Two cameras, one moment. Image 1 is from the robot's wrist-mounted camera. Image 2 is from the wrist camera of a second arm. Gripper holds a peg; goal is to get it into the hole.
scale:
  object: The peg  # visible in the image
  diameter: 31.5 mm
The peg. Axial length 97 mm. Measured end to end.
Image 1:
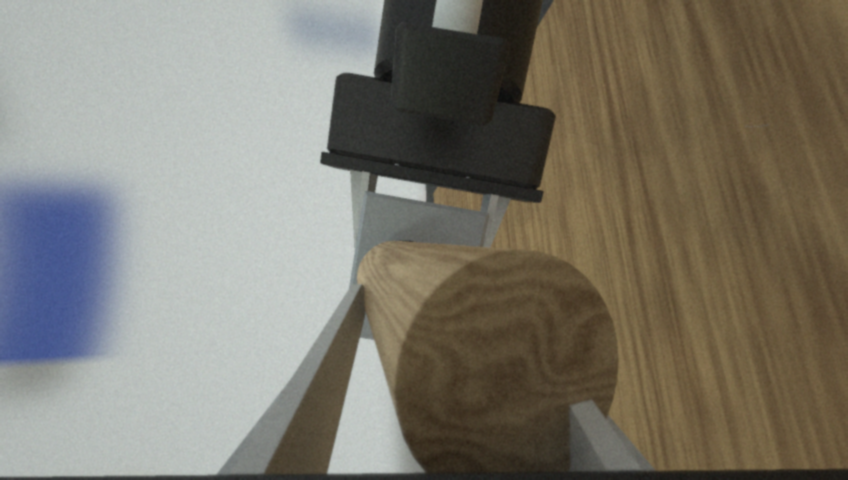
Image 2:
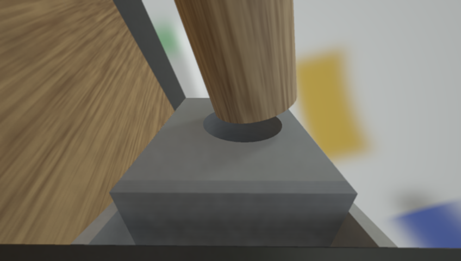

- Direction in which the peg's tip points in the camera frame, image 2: [0.26, 0.79, 0.55]
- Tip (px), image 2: (253, 100)

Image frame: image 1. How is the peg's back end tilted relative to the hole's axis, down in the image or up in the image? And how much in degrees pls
3.5° up

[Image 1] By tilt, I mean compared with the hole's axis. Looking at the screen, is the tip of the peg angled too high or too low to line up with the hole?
Too low
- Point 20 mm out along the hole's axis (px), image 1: (401, 284)
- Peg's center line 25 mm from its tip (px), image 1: (405, 285)
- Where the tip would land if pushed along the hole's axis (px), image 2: (252, 121)
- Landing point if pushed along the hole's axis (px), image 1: (396, 273)
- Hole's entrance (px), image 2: (242, 121)
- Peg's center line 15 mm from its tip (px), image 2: (245, 60)
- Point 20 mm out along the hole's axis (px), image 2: (243, 70)
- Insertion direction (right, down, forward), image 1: [0.01, -0.07, 1.00]

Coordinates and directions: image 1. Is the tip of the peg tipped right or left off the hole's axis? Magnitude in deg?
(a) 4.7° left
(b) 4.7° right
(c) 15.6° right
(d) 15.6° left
d

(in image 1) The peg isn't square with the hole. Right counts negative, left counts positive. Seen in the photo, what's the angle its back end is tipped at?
-15.6°
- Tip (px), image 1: (394, 277)
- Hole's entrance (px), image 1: (405, 274)

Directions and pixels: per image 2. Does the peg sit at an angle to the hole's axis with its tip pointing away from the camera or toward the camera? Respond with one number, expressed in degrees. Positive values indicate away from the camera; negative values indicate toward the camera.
7.8

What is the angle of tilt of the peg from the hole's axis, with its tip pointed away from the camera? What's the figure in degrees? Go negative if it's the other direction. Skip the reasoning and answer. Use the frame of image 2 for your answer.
7.8
